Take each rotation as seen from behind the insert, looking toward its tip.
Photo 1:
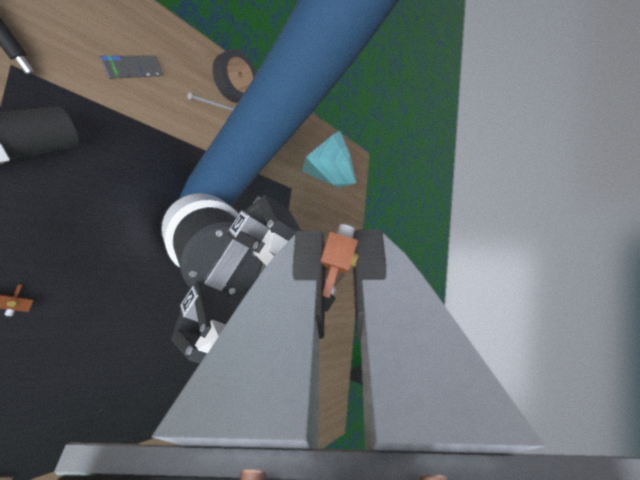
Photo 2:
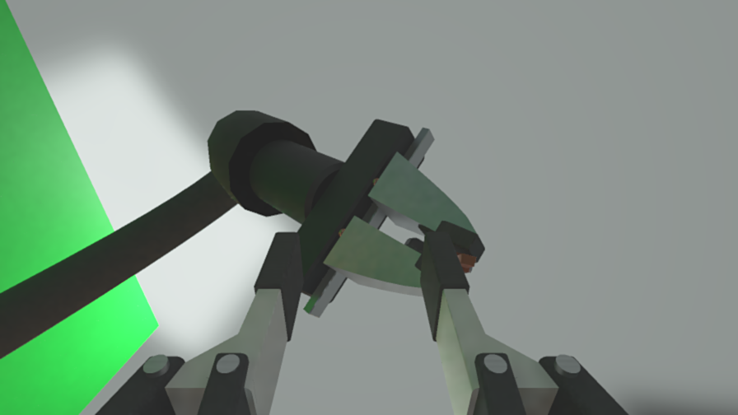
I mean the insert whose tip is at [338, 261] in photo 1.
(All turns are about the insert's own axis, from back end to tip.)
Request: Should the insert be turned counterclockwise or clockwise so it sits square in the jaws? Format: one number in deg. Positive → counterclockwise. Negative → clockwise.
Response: 18

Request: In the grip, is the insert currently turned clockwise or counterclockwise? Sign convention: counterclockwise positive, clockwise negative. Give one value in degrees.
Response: -18
